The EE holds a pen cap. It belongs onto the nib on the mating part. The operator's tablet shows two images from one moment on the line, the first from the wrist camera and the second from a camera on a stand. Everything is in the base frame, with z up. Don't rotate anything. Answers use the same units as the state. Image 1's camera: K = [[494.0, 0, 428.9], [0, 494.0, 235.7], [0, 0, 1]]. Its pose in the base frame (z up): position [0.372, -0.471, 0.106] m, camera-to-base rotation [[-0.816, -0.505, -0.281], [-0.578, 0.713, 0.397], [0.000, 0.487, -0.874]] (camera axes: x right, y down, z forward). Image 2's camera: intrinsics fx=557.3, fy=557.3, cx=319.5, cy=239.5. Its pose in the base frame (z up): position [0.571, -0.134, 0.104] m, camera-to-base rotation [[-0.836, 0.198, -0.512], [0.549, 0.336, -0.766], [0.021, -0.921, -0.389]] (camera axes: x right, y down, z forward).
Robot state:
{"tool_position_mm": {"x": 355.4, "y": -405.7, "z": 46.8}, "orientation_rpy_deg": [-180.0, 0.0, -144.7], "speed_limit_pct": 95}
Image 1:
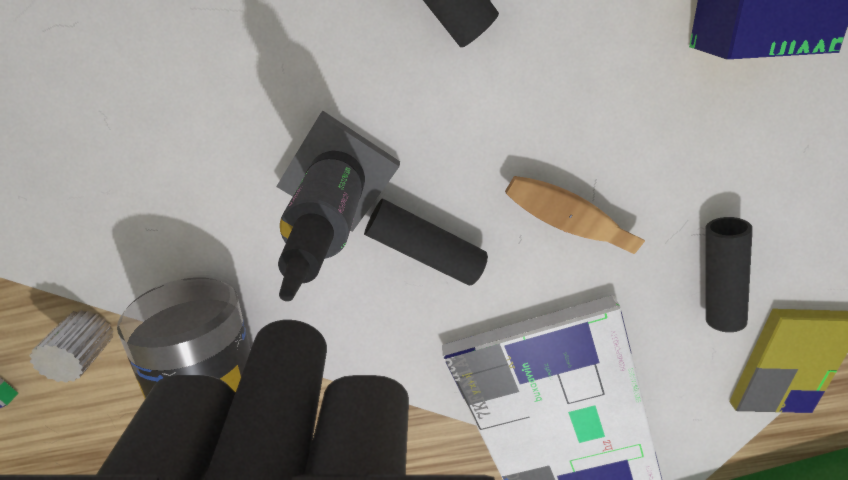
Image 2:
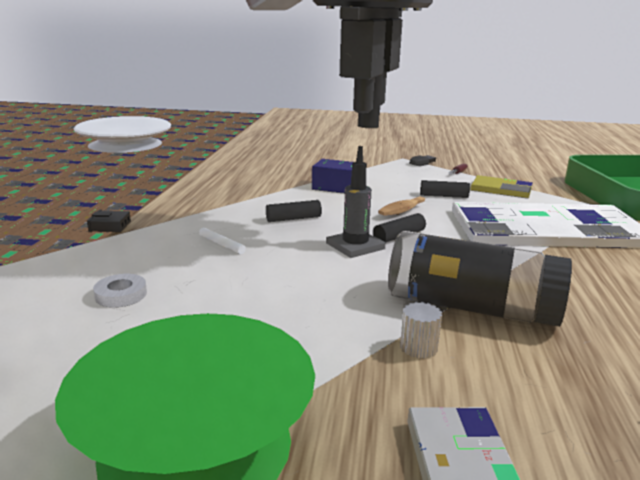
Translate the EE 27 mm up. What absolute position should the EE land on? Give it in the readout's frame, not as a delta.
{"x": 355.4, "y": -405.7, "z": 73.8}
